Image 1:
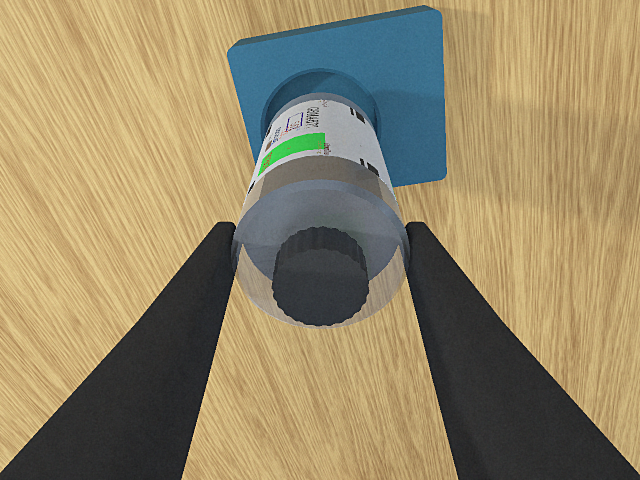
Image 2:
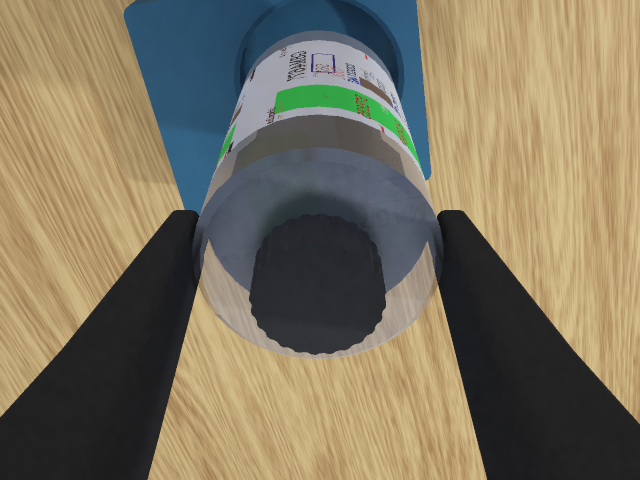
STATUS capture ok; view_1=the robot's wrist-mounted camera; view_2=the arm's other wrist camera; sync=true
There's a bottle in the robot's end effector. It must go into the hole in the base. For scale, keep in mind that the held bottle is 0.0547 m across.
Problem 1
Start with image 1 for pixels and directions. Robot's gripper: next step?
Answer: It's lined up and straight, so slide it straight in.

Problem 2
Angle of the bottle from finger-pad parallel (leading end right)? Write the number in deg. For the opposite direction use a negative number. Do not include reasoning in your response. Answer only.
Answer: 0.0
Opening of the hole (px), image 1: (321, 131)
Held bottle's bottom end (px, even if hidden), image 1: (320, 148)
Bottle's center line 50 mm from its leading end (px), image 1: (320, 191)
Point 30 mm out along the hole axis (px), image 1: (320, 151)
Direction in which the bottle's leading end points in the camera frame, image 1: [0.00, -0.52, 0.85]
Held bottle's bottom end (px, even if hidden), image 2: (318, 108)
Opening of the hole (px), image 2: (319, 82)
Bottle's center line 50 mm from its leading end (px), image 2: (318, 168)
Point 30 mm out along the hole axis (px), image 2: (319, 108)
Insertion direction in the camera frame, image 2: [0.00, -0.52, 0.86]
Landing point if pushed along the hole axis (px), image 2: (319, 84)
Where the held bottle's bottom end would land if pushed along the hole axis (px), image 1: (321, 130)
